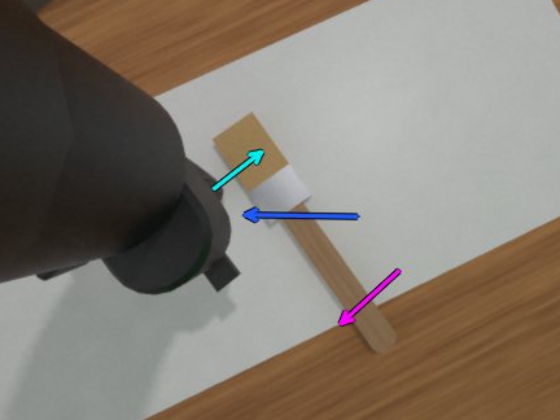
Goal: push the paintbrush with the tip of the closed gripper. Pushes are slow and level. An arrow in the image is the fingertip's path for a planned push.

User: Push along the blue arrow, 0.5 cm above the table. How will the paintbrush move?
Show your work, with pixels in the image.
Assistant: The push goes from (356, 216) to (245, 214).
In the image, it goes mostly left.
The center of mass is at (297, 217).
The push's line passes through the center of mass.
Pushing left, through the center of mass, slides it with almost no turn.
Answer: It slides along with almost no turn.
